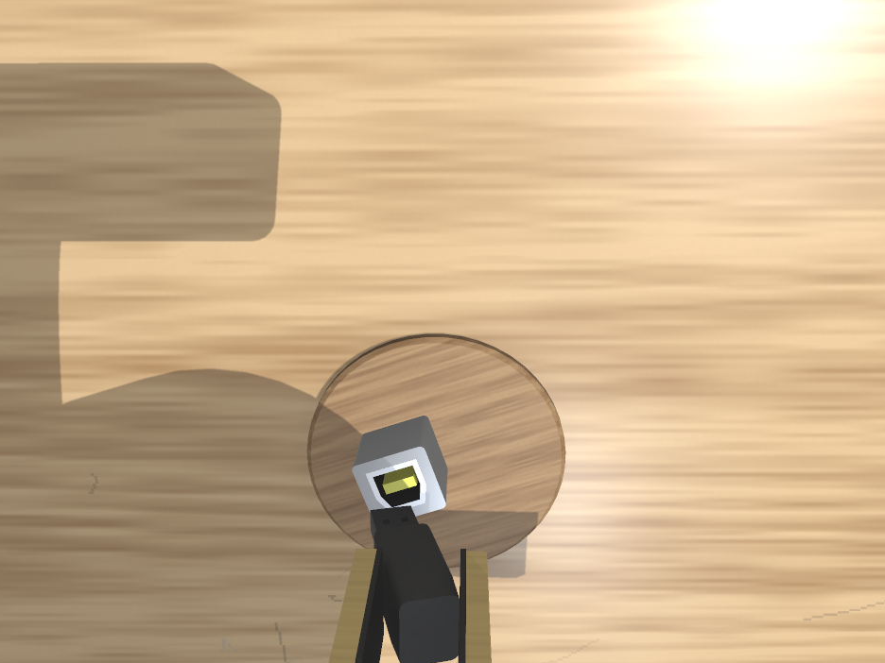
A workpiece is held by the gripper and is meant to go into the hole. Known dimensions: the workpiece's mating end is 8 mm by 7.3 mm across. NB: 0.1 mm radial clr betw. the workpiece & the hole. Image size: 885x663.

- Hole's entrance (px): [399, 487]
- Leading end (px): [390, 524]
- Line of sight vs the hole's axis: 31°
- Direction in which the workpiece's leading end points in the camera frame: [-0.27, -0.23, 0.94]
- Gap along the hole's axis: 1.4 mm
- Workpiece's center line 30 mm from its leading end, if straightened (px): [372, 630]
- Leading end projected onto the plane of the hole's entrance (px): [391, 520]

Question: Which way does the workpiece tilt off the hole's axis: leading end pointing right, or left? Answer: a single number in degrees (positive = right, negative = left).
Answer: -15

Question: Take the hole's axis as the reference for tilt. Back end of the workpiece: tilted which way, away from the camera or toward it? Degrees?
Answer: Toward the camera, 7°

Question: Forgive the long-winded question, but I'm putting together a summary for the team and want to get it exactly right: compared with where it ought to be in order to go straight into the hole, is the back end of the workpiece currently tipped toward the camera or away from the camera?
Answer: Toward

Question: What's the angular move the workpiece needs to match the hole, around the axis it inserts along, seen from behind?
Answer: 20 degrees counterclockwise

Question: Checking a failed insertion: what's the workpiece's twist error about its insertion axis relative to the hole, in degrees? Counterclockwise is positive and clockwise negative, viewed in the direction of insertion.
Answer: -20°

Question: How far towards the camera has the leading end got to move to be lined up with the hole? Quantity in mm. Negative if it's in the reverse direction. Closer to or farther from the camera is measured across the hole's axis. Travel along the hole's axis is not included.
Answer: 7.6

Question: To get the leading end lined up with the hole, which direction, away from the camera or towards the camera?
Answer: Towards
